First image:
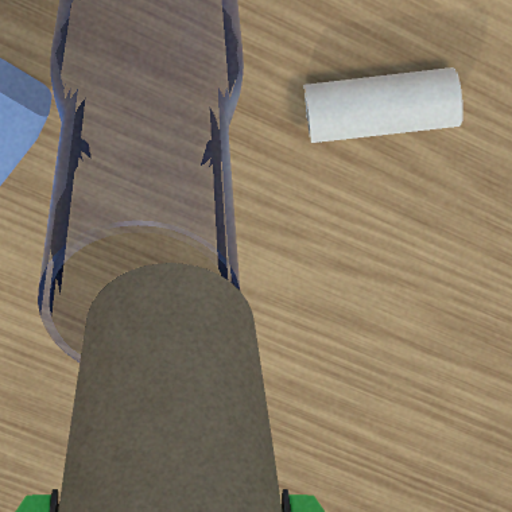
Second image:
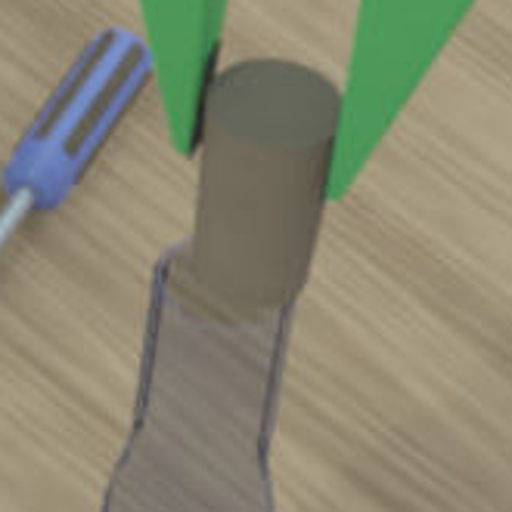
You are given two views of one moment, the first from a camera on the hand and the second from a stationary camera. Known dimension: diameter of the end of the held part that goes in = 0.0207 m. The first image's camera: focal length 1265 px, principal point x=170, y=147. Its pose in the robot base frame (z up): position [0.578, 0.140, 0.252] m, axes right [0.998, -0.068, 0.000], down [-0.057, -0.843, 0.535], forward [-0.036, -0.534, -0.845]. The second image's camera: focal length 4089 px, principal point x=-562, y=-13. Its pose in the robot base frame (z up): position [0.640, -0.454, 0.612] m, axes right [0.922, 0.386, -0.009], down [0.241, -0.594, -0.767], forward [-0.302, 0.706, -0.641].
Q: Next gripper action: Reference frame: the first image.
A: Shift the held part 3.6 mm left. Then push it straight in.
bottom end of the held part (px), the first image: x=170, y=330
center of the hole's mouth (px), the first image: x=139, y=305
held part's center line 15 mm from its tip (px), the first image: x=170, y=425
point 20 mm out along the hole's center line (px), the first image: x=135, y=429
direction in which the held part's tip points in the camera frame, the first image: [0.00, -0.54, 0.84]
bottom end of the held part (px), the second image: x=249, y=267
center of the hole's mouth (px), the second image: x=225, y=280
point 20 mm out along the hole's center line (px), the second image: x=239, y=192
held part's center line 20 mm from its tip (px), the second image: x=264, y=179
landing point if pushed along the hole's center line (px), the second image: x=246, y=287
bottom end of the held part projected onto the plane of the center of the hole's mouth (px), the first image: x=170, y=304

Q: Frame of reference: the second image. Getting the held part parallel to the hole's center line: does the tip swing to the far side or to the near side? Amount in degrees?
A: 0.0 deg
